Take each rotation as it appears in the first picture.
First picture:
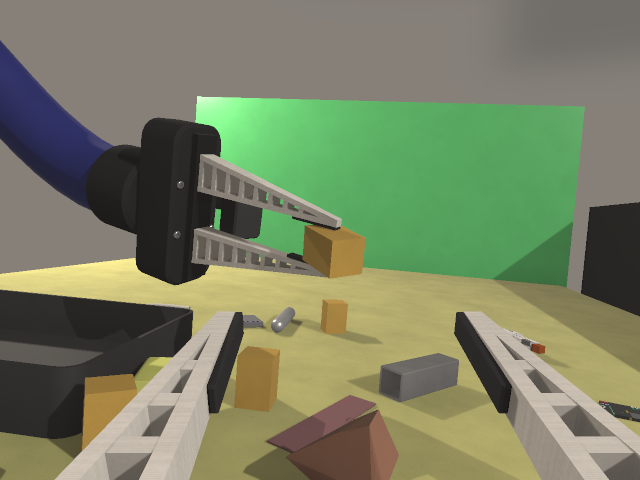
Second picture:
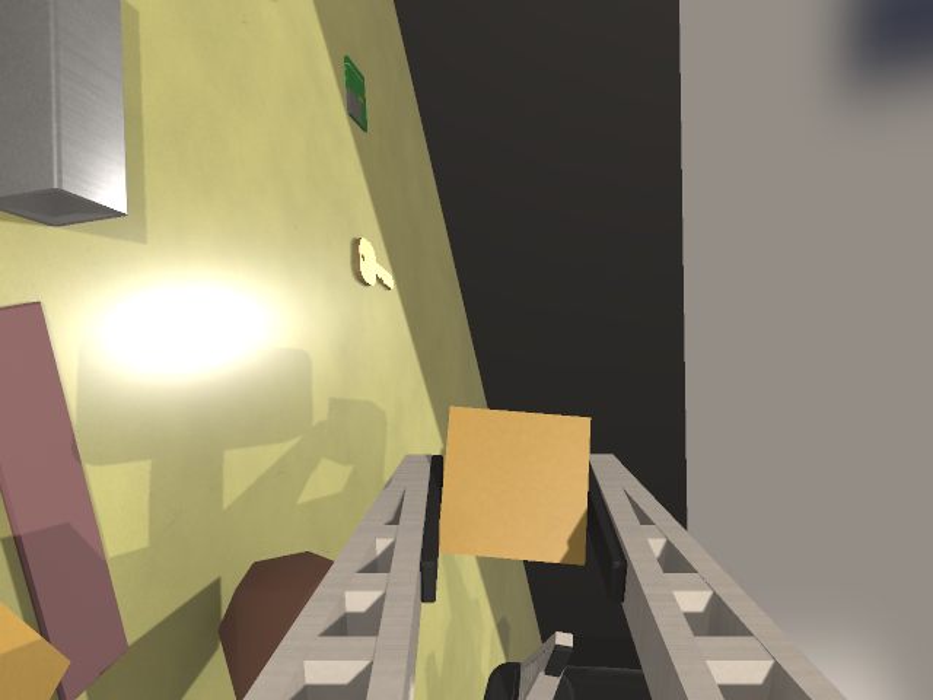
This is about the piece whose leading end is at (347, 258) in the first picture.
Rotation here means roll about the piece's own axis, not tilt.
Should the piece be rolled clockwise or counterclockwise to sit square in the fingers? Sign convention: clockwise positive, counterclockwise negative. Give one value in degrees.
4.8
